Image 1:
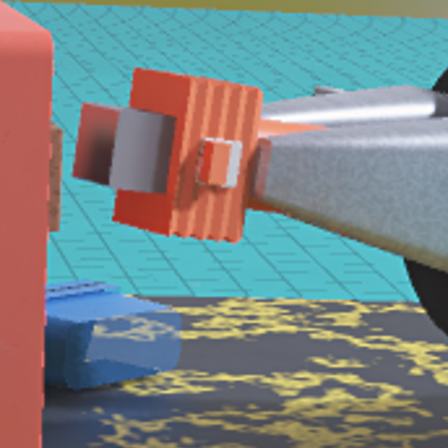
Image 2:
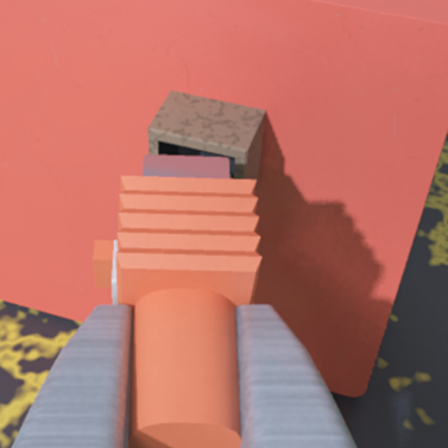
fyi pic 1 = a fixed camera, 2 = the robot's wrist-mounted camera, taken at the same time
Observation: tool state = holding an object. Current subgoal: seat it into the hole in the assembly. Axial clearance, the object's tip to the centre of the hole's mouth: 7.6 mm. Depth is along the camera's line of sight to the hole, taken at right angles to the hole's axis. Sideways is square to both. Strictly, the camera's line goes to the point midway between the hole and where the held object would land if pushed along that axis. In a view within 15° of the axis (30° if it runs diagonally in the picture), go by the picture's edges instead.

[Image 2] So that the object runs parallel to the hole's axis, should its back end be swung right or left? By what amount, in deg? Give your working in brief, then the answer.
Tip at x=184, y=183
30 mm back along its center line: x=184, y=330
If it were straight, that would be at x=120, y=305
The difference has a component of 68.3 px right
At about 6.62 px/mm, that's 68.3 / 6.62 = 10.3 mm
Its back end leans asin(10.3 / 30) = 20° that way, so its tip points left
Answer: Left, 20 deg
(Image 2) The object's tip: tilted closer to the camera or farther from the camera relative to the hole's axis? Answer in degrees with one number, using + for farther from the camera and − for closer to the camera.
-2
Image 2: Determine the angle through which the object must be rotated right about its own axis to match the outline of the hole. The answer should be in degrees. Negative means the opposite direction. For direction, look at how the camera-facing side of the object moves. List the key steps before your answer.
Across its tip, its midline runs from x=145, y=181 to x=223, y=184
Matched to the hole, that would run from x=145, y=183 to x=223, y=183
So it's rolled about 3° right
Answer: -3
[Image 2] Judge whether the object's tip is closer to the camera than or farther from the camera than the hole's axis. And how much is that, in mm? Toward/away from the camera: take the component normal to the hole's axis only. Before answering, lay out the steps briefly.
Image 2: tip at x=184, y=183, hole at x=195, y=180
Image 1: tip at x=95, y=143, hole at x=53, y=172
Let g be the gap along the axis, d the offset away from image 2's camera, and s the offset to the right in image 2
s ≈ -1.5 mm
In image 2 it looks 1.3 mm out along the axis: 0.68 g + 0.74 d + 0.01 s = 1.3
In image 1 it looks 7.6 mm out along the axis: 0.98 g + 0.03 d - 0.17 s = 7.6
Solving: g = 7.7 mm, d = -5.3 mm
Answer: Closer, 5.3 mm
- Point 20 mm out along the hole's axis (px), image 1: x=161, y=174
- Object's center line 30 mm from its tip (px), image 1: x=233, y=161
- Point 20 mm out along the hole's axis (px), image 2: x=158, y=252
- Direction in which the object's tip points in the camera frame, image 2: [0.00, -0.81, 0.59]
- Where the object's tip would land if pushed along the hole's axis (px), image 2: x=197, y=157
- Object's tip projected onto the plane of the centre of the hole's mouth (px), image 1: x=53, y=143
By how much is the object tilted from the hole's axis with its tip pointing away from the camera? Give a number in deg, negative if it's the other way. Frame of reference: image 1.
-20
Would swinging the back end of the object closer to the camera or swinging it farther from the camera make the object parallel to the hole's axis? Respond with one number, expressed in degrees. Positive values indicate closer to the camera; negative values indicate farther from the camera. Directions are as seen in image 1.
20
